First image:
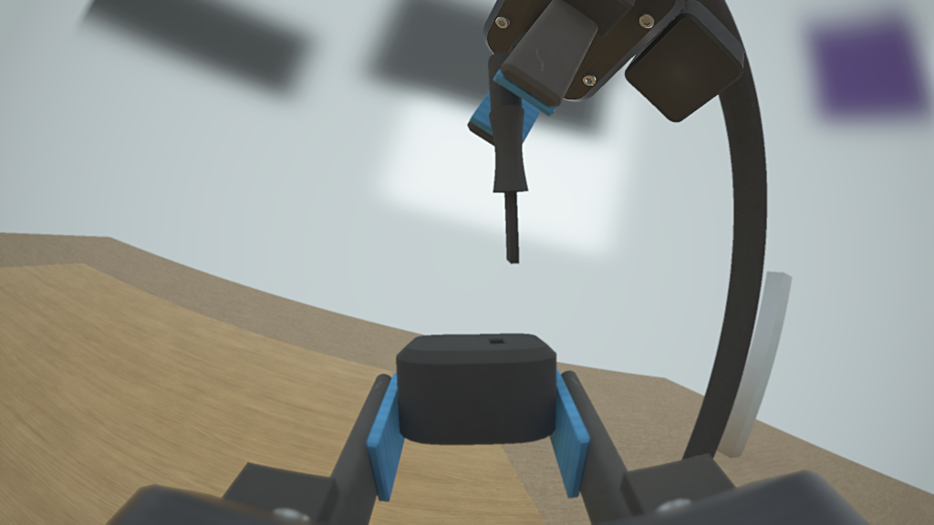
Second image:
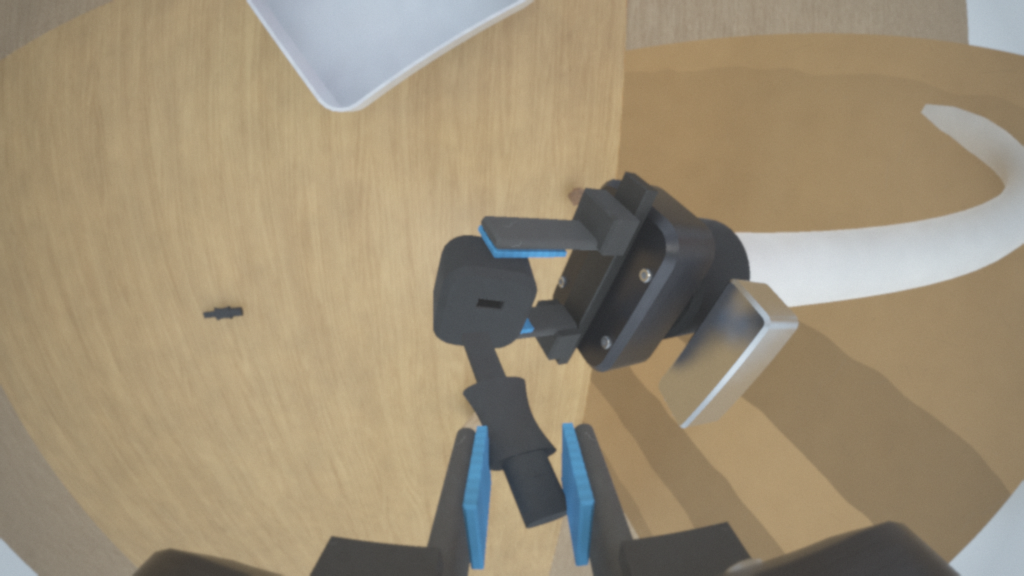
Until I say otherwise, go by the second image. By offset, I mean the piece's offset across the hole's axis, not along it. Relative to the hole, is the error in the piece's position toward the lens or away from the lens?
Toward the lens
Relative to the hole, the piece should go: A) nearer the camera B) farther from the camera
B
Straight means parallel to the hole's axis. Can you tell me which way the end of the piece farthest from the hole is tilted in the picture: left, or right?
Right
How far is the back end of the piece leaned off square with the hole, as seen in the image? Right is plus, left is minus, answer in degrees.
11°
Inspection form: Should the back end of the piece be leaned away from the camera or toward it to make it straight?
The back end should be leaned 6° toward the camera.
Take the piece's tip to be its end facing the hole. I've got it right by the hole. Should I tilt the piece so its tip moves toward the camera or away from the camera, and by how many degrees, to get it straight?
Tip away from the camera, 6°
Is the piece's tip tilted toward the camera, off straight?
Yes.
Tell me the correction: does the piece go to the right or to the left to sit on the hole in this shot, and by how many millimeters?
To the right, 5 millimeters
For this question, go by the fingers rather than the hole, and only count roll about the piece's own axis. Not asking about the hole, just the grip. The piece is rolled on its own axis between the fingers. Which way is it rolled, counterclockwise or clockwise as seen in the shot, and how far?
Clockwise, 17°
